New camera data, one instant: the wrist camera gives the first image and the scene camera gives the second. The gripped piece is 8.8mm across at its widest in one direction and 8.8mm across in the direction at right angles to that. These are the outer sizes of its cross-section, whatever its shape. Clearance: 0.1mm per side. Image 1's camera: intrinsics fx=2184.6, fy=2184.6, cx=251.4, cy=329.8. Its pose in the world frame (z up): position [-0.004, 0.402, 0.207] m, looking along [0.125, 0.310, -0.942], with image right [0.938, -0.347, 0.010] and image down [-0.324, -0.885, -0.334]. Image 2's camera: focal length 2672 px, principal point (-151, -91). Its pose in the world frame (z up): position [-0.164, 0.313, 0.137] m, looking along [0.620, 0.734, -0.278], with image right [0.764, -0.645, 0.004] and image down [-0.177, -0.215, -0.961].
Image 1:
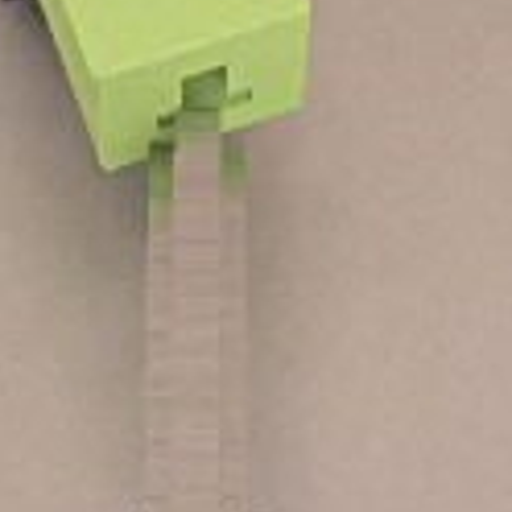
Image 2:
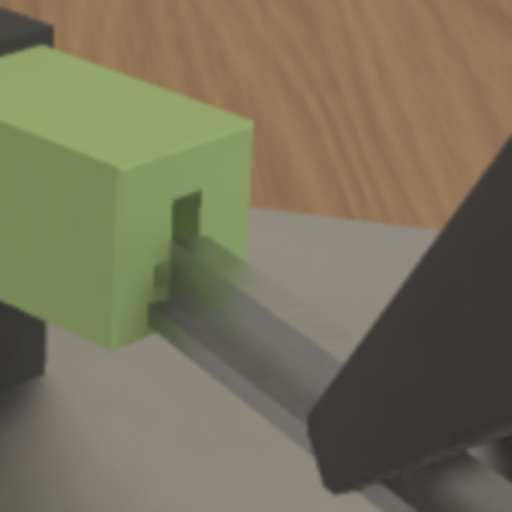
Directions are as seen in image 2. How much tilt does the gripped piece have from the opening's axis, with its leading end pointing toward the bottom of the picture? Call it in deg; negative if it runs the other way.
-7.2
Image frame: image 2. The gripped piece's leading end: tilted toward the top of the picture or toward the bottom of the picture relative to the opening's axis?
up
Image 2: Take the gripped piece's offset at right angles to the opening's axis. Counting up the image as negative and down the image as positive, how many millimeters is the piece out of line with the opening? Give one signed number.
+3.8 mm
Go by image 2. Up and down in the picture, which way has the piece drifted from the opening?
Down
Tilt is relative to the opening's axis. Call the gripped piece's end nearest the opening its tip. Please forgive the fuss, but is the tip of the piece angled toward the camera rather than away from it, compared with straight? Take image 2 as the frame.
No
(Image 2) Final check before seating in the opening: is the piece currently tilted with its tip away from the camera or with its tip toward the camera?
It is tilted with its tip 19.1° away from the camera.
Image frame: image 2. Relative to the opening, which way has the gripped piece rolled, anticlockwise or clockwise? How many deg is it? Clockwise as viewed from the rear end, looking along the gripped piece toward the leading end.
1.5° clockwise
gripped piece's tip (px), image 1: (197, 130)
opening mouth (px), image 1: (204, 93)
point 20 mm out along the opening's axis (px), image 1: (283, 291)
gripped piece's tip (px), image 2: (186, 277)
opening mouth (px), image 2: (185, 236)
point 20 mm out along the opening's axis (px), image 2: (339, 300)
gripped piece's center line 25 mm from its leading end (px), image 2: (310, 369)
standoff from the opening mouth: 1.5 mm
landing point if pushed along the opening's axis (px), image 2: (175, 273)
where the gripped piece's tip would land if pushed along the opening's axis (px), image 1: (192, 116)
